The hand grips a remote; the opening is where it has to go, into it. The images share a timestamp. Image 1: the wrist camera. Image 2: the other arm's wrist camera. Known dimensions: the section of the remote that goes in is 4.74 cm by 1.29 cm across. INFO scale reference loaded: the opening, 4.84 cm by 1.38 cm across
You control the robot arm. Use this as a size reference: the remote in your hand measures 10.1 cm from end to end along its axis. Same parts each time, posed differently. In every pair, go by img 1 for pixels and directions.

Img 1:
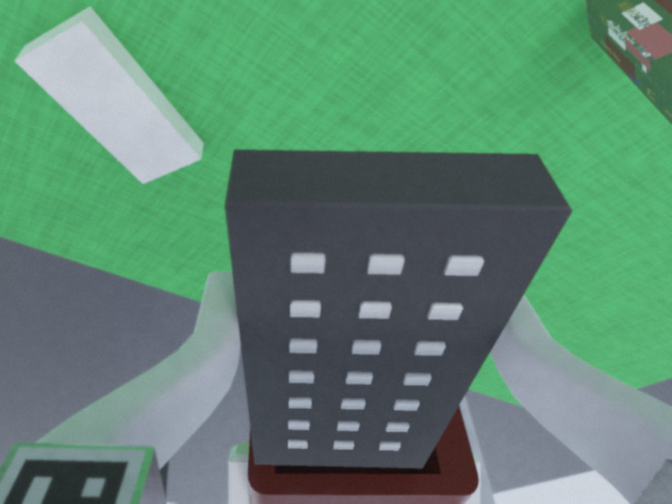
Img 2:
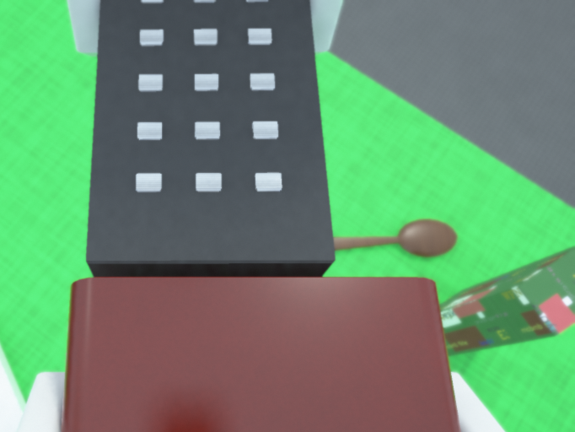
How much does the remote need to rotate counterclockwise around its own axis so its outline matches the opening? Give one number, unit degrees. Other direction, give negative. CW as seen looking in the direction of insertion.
0.9
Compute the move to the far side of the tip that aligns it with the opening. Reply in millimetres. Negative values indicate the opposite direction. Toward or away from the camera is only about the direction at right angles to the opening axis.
2.1
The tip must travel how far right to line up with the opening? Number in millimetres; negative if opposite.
5.7
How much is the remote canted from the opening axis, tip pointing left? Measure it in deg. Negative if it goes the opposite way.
0.4
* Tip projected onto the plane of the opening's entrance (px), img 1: (335, 449)
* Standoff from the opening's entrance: 5.1 mm

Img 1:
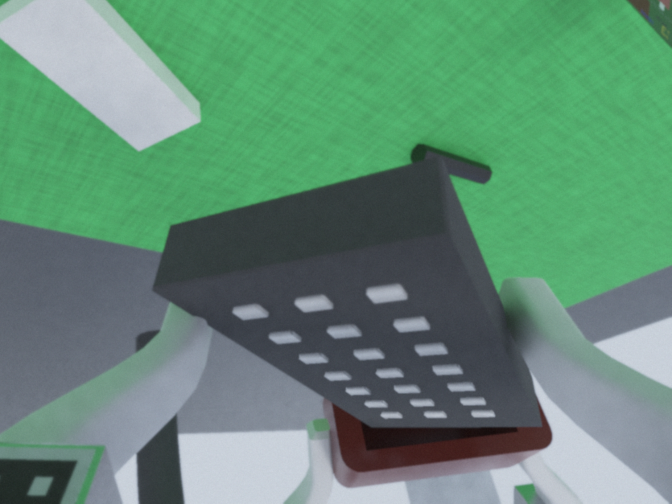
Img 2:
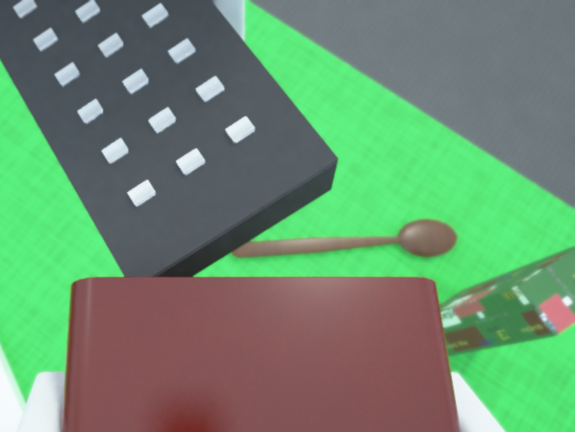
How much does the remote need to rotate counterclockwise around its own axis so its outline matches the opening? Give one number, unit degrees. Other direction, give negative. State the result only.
13.2
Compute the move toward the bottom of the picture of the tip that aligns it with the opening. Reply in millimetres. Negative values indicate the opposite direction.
0.2
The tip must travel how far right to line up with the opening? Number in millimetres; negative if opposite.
-0.2
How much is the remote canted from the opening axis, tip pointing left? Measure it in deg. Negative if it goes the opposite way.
-29.4
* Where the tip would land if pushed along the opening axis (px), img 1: (436, 417)
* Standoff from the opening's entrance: 13.3 mm

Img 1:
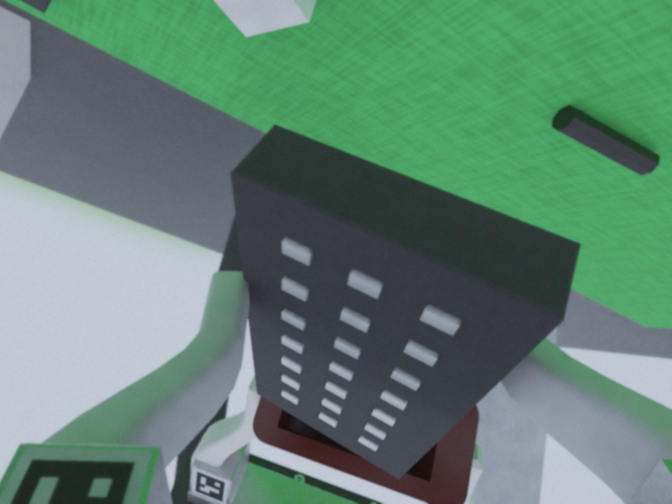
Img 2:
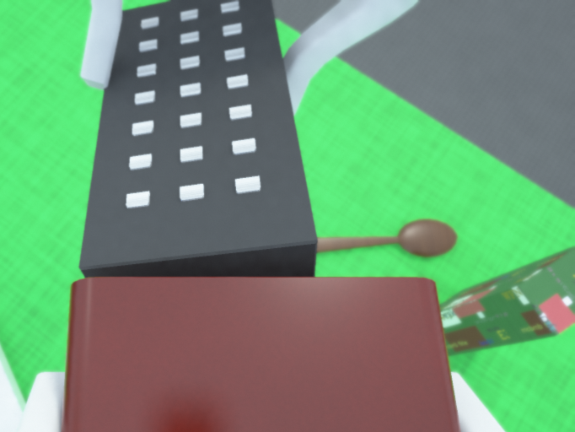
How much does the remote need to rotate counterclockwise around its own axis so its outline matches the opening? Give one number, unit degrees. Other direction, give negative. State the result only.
11.5
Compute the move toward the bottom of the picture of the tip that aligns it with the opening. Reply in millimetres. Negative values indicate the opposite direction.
4.3
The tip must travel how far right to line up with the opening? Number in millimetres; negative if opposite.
7.0
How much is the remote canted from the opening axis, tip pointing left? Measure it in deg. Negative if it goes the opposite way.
5.4
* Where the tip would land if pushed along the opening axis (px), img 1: (333, 415)
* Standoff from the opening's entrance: 5.7 mm
